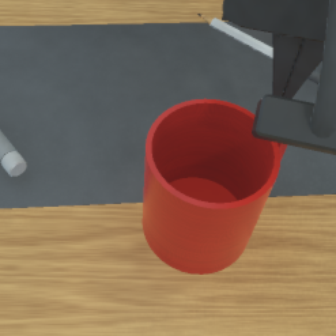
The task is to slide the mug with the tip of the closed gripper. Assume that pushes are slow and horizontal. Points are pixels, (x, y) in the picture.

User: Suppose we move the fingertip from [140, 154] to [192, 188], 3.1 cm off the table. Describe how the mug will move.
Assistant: It slides along with almost no turn.
